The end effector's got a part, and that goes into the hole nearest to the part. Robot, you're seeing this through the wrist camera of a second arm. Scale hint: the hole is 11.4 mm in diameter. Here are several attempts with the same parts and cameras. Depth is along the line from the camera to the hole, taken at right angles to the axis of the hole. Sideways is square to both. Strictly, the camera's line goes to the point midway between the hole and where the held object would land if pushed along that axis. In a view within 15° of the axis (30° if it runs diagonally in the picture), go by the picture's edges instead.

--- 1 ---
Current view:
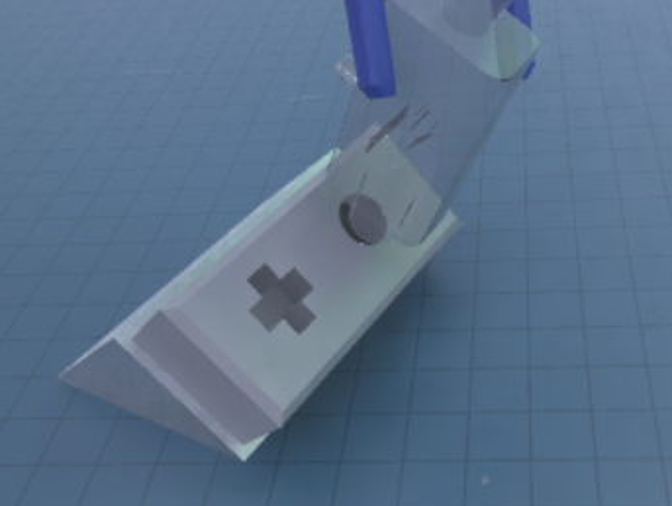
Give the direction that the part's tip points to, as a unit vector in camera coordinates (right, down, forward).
[-0.36, 0.43, 0.82]

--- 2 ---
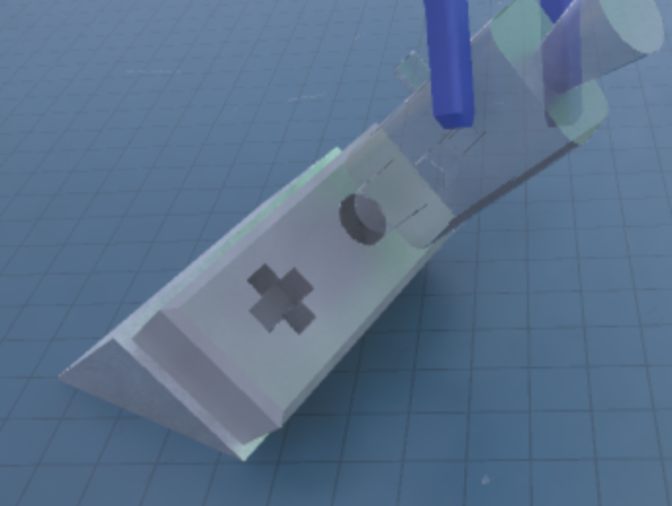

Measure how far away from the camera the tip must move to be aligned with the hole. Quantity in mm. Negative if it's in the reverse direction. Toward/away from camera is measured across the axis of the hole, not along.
0.0

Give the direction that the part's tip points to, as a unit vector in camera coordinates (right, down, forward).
[-0.61, 0.25, 0.76]
